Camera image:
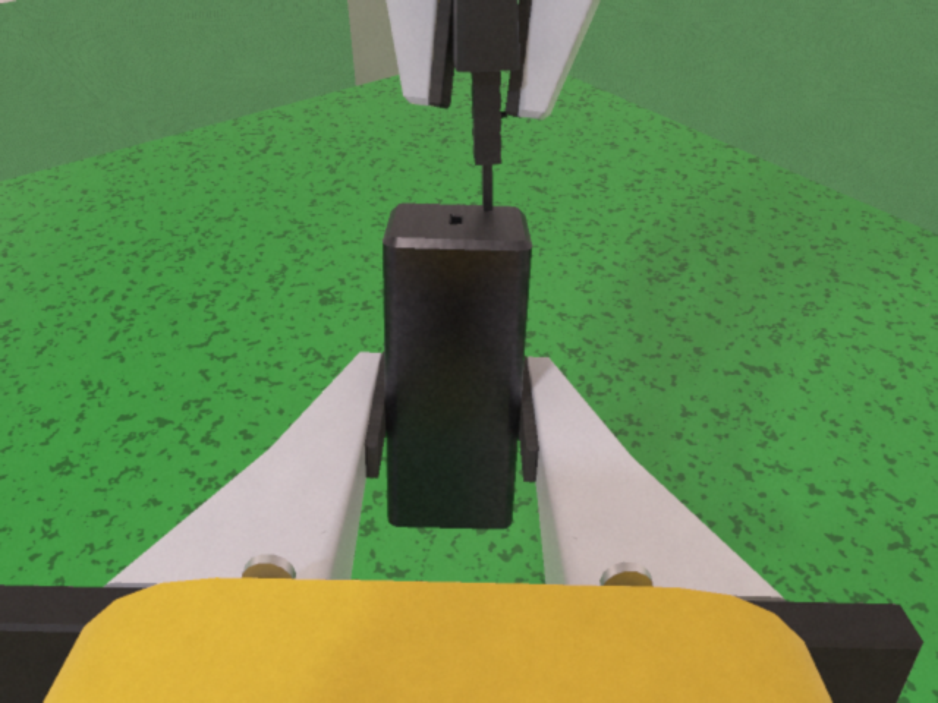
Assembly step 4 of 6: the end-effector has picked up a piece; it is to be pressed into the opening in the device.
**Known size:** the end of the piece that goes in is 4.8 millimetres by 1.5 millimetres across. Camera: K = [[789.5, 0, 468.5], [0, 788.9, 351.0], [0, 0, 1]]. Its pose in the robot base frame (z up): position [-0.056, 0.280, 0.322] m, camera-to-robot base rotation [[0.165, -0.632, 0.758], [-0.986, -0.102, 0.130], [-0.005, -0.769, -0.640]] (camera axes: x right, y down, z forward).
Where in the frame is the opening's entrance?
[456, 219]
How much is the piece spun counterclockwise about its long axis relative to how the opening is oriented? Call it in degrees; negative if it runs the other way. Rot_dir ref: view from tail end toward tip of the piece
3
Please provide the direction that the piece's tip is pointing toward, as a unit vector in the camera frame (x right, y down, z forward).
[0.03, 0.87, 0.50]
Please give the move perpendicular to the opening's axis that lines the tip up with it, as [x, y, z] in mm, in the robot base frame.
[-6.7, 3.9, 1.5]
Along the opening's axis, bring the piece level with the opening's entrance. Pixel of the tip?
[487, 208]
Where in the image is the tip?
[487, 206]
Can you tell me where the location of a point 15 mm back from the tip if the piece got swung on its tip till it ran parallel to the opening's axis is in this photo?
[491, 110]
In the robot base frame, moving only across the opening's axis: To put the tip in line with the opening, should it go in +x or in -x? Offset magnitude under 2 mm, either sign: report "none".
-x
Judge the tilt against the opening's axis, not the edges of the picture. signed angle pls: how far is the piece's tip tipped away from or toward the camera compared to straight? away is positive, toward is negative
+3°
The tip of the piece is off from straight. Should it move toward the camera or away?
toward
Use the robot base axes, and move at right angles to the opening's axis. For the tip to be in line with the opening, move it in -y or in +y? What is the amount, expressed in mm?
4 mm +y
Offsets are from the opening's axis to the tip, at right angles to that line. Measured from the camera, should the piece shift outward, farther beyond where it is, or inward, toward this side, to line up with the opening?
Inward
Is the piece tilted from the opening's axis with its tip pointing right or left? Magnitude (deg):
3 deg right
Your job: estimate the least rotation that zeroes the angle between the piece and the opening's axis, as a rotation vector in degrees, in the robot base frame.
[3, 3, -1]
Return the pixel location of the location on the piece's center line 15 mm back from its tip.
[486, 111]
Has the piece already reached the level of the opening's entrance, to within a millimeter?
yes
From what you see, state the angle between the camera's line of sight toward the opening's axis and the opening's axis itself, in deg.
73
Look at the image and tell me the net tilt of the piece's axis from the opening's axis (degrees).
4
